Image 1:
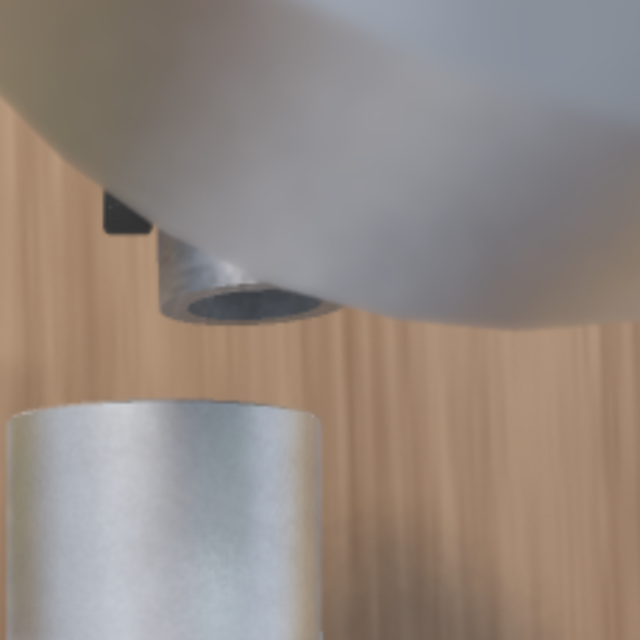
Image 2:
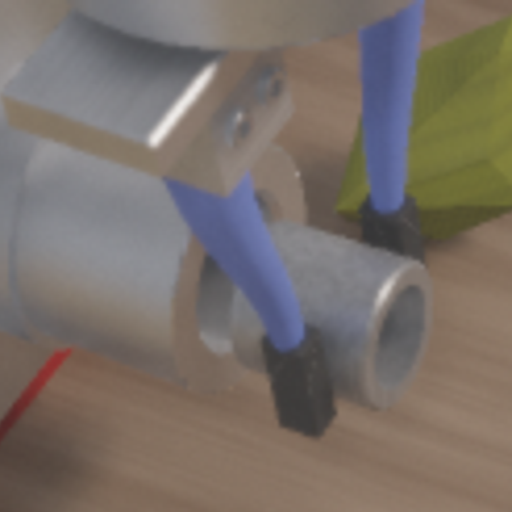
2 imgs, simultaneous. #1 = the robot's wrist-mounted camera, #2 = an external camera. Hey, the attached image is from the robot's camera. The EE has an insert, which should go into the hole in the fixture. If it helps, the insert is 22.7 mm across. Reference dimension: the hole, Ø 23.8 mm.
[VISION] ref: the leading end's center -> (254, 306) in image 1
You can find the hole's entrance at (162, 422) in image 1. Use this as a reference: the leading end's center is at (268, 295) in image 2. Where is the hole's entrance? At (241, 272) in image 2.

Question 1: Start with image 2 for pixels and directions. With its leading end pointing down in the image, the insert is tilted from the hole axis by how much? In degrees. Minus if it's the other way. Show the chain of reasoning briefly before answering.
Leading end at (268, 295)
20 mm back along its center line: (385, 333)
If it were straight, that would be at (383, 337)
The difference has a component of 4.8 px up in the image
At about 6.87 px/mm, that's 4.8 / 6.87 = 0.7 mm
Its rear end leans asin(0.7 / 20) = 2° that way, so its leading end points down in the image
=> +2
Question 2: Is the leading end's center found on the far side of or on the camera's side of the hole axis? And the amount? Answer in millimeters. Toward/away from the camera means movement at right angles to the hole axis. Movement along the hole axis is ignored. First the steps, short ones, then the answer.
Image 2: leading end at (268, 295), hole at (241, 272)
Image 1: leading end at (254, 306), hole at (162, 422)
Let g be the gap along the axis, d the offset away from image 2's camera, and s the offset downward in image 2
s ≈ 1.9 mm
In image 2 it looks 4.9 mm out along the axis: 0.89 g + 0.45 d = 4.9
In image 1 it looks 10.9 mm across the axis (right is positive): -0.67 d + 0.74 s = 10.9
Solving: g = 12.7 mm, d = -14.2 mm
=> Camera's side, 14.2 mm
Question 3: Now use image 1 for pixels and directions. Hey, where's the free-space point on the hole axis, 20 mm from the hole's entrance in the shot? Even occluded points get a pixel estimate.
(162, 266)
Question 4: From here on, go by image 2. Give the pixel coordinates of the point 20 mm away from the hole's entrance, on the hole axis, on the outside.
(351, 312)
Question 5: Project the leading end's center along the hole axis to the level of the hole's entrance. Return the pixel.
(197, 269)
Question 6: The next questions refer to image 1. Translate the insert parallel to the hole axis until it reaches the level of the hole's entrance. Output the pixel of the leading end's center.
(254, 411)
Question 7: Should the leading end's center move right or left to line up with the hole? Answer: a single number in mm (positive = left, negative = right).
+11.3
